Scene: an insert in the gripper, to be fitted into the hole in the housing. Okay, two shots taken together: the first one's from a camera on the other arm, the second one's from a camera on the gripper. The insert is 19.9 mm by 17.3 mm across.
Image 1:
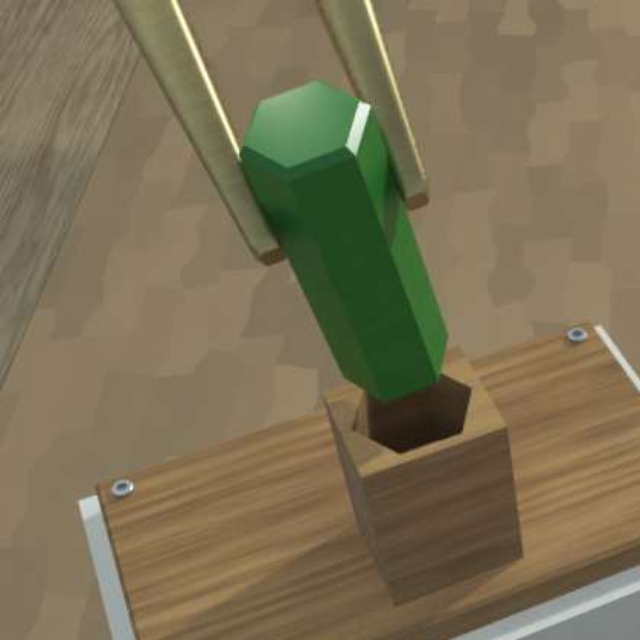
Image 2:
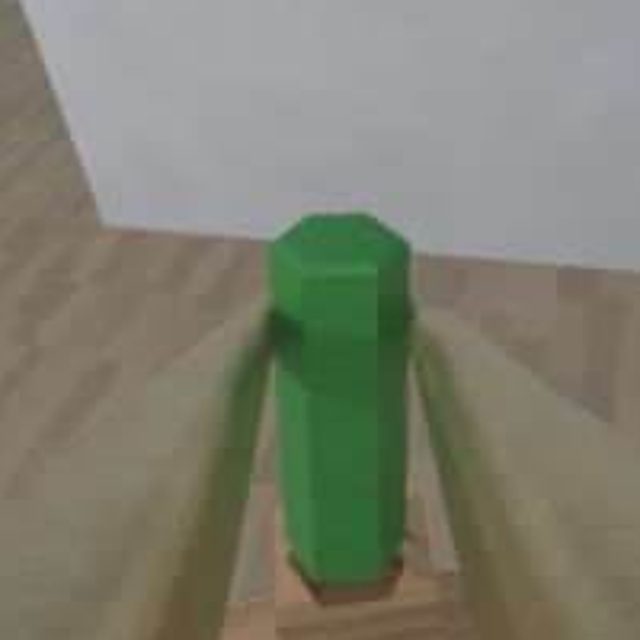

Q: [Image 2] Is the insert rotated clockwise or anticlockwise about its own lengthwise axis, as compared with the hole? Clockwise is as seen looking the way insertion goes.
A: clockwise

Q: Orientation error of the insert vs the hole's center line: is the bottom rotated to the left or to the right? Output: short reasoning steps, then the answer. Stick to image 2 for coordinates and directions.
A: Bottom at (345, 543)
50 mm back along its center line: (339, 279)
If it were straight, that would be at (289, 316)
The difference has a component of 58.6 px to the right
At about 7.26 px/mm, that's 58.6 / 7.26 = 8.1 mm
Its back end leans asin(8.1 / 50) = 9° that way, so its bottom points to the left
Answer: left

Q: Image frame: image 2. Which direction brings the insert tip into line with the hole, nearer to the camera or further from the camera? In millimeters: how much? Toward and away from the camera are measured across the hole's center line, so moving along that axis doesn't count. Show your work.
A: Image 2: bottom at (345, 543), hole at (351, 550)
Image 1: bottom at (398, 360), hole at (412, 408)
Let g be the gap along the axis, d the offset away from image 2's camera, and s the offset to the right in image 2
s ≈ -0.6 mm
In image 2 it looks 1.3 mm out along the axis: 0.58 g + 0.82 d = 1.3
In image 1 it looks 8.8 mm out along the axis: 0.72 g - 0.65 d - 0.23 s = 8.8
Solving: g = 8.2 mm, d = -4.2 mm
Answer: further, 4.2 mm

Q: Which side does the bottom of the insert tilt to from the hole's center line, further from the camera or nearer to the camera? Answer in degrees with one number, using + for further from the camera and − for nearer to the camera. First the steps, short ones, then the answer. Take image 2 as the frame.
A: If it were straight, the insert would be seen about 36° from end-on
It's seen about 44° from end-on
Its back end leans 44 - 36 = 8° further from the camera, so its bottom points nearer to the camera
Answer: -8
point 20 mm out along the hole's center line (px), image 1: (395, 324)
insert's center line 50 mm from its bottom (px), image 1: (316, 158)
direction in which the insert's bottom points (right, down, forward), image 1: [0.10, 0.53, 0.84]
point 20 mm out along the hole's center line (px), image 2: (332, 475)
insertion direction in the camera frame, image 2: [0.15, 0.83, 0.54]
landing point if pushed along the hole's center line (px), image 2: (353, 572)
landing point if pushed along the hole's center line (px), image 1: (404, 393)
